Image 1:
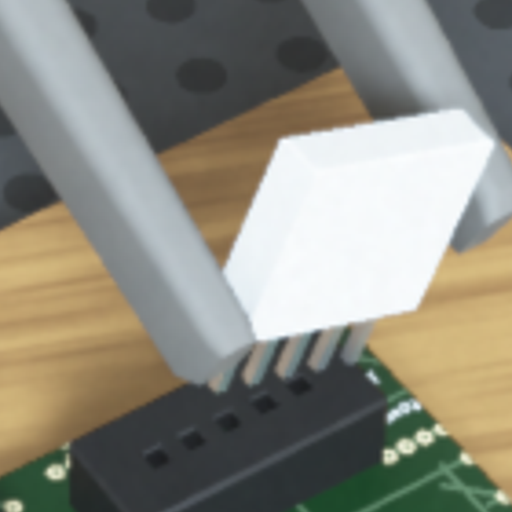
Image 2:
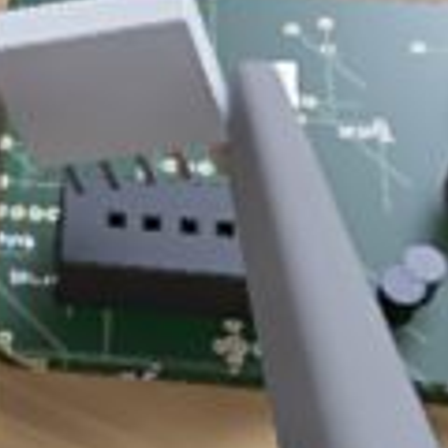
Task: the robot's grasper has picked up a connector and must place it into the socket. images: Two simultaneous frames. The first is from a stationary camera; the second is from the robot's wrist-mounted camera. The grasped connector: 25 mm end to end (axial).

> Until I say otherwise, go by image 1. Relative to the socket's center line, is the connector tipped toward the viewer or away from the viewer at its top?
Away
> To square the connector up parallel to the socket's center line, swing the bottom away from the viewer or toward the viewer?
Away
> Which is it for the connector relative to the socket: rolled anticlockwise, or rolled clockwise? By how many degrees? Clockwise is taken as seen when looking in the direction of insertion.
0°
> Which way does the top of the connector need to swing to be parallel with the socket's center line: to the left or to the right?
Left
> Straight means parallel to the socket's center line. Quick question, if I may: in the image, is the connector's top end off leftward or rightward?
It is off 18° rightward.
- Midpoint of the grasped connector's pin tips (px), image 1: [283, 373]
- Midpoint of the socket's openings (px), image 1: [228, 419]
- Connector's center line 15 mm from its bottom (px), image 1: [347, 232]
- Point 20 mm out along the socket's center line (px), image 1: [233, 256]
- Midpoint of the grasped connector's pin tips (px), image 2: [151, 180]
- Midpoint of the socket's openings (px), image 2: [188, 226]
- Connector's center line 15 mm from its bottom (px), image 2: [110, 83]
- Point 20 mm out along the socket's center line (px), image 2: [218, 101]
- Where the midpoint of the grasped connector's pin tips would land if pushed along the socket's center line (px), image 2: [146, 208]
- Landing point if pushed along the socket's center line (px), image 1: [281, 411]
